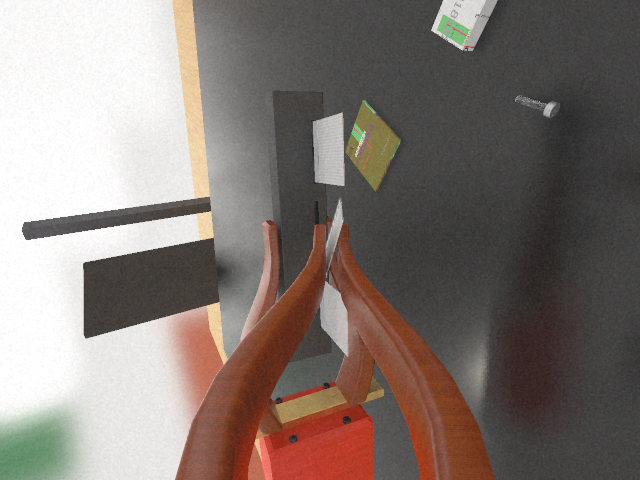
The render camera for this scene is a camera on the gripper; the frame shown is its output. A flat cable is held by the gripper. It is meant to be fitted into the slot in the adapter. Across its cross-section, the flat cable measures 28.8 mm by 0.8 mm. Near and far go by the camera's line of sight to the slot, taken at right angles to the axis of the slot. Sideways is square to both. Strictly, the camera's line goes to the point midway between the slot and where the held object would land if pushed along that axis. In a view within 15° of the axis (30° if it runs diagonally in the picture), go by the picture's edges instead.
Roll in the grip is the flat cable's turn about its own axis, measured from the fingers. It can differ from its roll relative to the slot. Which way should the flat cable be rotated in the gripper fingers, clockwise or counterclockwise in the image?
Counterclockwise
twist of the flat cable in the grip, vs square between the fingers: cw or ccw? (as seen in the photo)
cw
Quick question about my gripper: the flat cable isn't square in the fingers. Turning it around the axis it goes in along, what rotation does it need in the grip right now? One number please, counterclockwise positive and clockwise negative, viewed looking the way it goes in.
16°
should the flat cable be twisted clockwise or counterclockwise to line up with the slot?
counterclockwise
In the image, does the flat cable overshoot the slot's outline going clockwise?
Yes.
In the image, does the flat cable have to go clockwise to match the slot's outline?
No.
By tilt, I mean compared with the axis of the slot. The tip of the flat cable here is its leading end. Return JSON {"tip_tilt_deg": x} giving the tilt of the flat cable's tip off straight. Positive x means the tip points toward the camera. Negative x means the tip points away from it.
{"tip_tilt_deg": -17}
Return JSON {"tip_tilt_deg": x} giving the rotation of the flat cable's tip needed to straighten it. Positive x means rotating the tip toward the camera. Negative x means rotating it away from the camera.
{"tip_tilt_deg": 17}
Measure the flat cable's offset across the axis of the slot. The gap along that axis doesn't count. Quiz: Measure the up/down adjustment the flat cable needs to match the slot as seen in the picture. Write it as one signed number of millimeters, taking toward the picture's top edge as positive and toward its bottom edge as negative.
-5.2 mm
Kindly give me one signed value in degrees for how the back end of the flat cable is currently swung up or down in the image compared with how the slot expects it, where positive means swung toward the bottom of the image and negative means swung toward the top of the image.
+17°
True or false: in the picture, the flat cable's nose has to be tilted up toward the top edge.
False
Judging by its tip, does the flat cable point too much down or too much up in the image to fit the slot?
up
